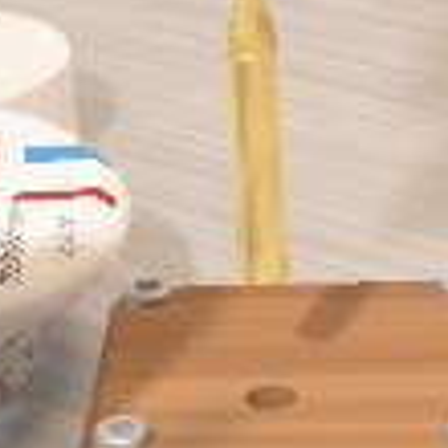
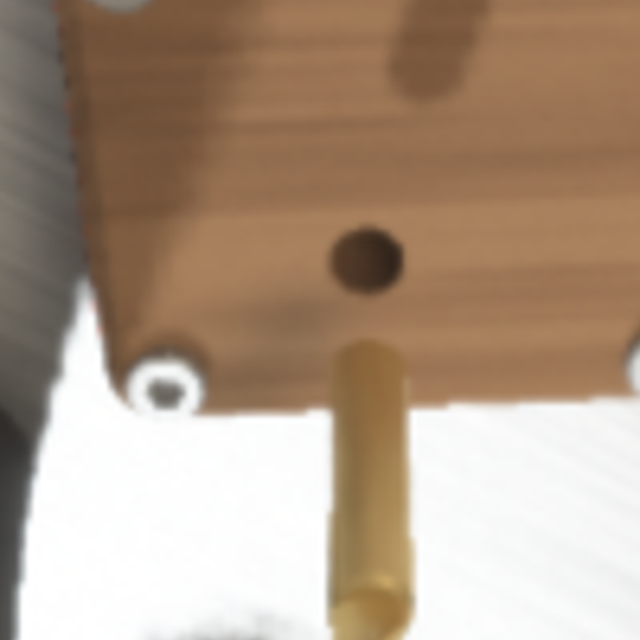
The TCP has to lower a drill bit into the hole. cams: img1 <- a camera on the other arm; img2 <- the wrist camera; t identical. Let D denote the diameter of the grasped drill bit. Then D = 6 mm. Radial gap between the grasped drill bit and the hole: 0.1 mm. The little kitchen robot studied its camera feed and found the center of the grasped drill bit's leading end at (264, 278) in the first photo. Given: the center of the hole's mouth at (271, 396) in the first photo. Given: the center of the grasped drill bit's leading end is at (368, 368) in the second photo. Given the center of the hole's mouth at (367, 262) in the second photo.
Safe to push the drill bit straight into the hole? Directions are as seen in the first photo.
Yes. It's lined up and straight, so guide it straight in.
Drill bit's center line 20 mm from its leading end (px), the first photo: (255, 126)
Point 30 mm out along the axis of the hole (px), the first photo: (258, 174)
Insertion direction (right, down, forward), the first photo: [0.09, 0.91, 0.39]
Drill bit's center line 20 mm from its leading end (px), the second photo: (370, 524)
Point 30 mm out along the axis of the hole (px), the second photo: (370, 474)
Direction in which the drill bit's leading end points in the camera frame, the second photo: [-0.04, -0.55, 0.83]
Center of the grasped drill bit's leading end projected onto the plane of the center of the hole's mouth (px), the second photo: (366, 261)
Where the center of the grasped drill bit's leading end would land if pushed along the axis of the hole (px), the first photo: (271, 396)
